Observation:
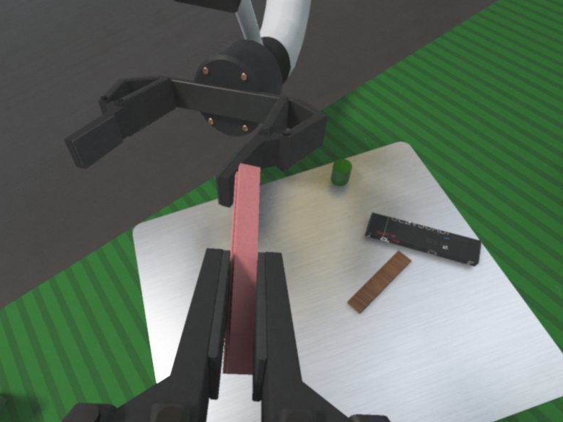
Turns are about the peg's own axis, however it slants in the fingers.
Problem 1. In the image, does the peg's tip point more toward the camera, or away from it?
Away

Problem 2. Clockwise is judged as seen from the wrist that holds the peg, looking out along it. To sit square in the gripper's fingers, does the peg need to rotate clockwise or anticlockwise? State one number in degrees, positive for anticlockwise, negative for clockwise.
+14.0

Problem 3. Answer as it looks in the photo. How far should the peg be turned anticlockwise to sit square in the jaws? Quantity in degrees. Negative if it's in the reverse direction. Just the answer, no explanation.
+14.0
